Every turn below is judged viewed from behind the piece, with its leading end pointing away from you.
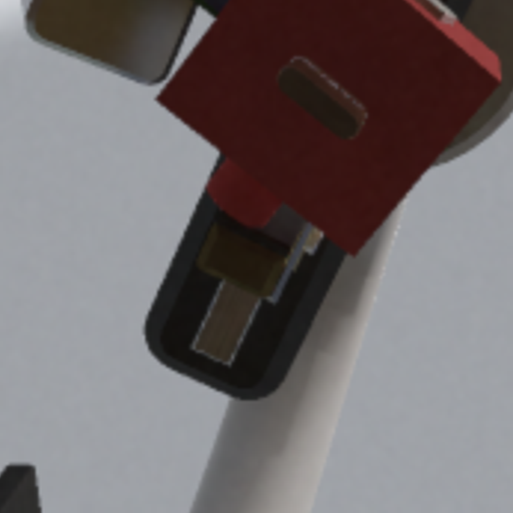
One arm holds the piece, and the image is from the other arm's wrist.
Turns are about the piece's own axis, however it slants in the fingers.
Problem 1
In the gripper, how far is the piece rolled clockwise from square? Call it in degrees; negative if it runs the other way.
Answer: -13.0
